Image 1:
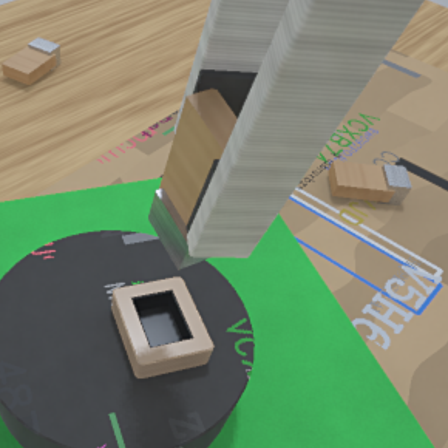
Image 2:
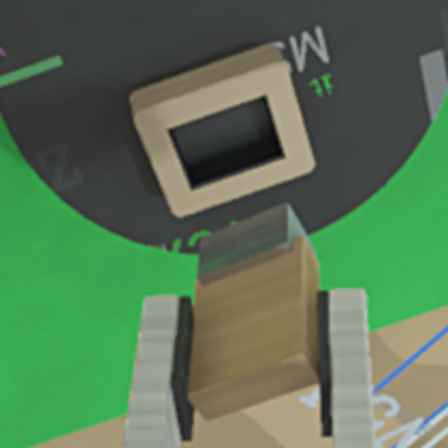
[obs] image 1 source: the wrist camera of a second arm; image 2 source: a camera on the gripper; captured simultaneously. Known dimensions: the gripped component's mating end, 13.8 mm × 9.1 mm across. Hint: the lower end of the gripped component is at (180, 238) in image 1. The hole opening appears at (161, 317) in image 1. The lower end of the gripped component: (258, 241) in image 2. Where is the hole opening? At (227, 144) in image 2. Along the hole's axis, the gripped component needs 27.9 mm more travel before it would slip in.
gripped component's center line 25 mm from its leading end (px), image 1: (217, 150)
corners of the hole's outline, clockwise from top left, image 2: (170, 131), (264, 97), (282, 156), (192, 188)
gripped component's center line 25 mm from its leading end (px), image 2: (253, 363)
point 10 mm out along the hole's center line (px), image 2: (237, 175)
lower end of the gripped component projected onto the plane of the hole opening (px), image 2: (228, 145)
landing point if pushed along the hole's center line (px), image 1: (163, 316)
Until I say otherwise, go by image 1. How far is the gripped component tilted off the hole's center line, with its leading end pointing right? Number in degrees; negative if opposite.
-6
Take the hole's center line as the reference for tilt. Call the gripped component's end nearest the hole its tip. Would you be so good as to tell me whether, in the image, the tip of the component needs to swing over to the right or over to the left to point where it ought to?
It needs to swing 6° over to the right.
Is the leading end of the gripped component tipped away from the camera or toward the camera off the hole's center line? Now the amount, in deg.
away, 10°
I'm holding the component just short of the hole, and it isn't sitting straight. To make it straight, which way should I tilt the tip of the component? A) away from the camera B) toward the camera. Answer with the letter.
B
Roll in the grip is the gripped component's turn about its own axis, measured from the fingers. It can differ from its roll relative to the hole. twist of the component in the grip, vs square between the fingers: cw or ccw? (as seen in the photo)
ccw
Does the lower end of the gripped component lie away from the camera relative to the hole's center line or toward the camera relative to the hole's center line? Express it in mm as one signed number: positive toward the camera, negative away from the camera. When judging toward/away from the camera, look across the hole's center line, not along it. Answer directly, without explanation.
0
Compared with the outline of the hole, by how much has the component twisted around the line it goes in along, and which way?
Anticlockwise, 11°.
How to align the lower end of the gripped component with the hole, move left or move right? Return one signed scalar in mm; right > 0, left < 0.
0
